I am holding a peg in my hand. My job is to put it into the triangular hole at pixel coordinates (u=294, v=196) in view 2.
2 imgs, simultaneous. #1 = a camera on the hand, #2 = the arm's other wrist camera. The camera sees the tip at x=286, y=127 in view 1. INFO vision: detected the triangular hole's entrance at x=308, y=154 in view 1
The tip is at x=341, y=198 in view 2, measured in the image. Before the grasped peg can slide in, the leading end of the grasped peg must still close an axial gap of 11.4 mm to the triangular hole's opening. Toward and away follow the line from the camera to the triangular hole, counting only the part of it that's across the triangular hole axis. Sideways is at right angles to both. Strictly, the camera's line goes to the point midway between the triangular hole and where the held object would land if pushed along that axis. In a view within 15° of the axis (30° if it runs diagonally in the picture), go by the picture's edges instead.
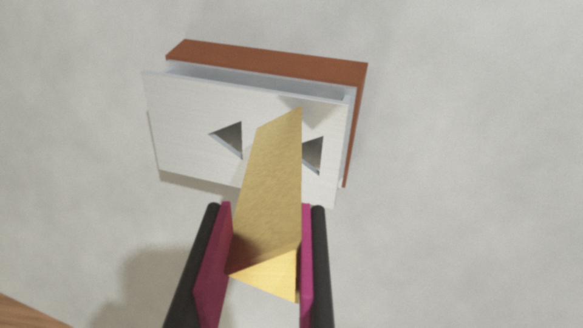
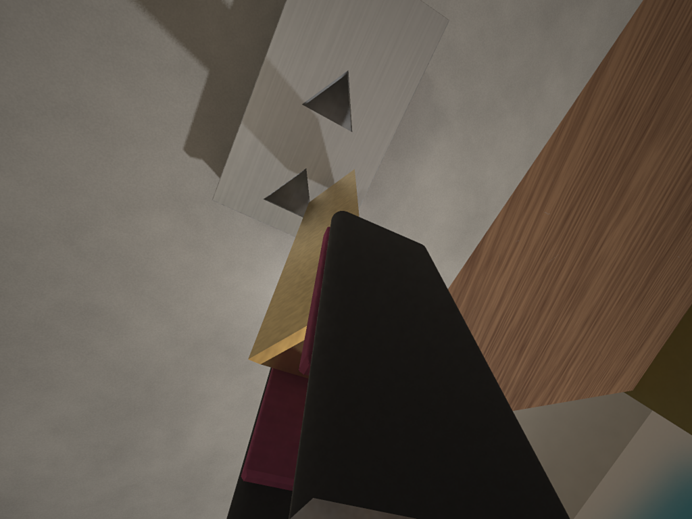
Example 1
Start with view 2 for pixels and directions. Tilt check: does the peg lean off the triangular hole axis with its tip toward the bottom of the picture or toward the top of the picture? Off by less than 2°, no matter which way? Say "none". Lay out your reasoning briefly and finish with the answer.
Tip at x=341, y=198
10 mm back along its center line: x=340, y=206
If it were straight, that would be at x=343, y=199
The difference has a component of 6.5 px toward the bottom of the picture
At about 2.61 px/mm, that's 6.5 / 2.61 = 2.5 mm
Its back end leans asin(2.5 / 10) = 14° that way, so its tip points toward the top of the picture
So: up

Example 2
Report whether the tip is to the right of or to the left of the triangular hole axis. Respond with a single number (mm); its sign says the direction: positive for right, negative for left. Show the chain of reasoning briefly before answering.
Tip at x=341, y=198, triangular hole at x=294, y=196
Gap along the axis ≈ 11.4 mm
Pushed straight in, it lands at x=338, y=197
Its miss has a component of 44.8 px right
Scale that way ≈ 2.2 px/mm
Offset = 44.8 / 2.2 = 20.4 mm
So: 20.4

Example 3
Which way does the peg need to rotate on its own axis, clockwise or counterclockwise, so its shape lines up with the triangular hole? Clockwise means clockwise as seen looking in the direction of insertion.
clockwise

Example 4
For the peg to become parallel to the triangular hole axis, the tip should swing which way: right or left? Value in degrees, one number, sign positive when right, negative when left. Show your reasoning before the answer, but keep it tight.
Tip at x=341, y=198
10 mm back along its center line: x=340, y=206
If it were straight, that would be at x=343, y=199
The difference has a component of 2.7 px left
At about 2.55 px/mm, that's 2.7 / 2.55 = 1.1 mm
Its back end leans asin(1.1 / 10) = 6° that way, so its tip points right
So: -6
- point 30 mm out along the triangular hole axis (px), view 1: x=290, y=186
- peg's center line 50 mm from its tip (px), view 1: x=280, y=192
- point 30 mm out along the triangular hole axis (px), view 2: x=287, y=200
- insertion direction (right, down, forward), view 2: [-0.11, -0.26, 0.96]
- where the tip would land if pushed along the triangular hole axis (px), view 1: x=293, y=117
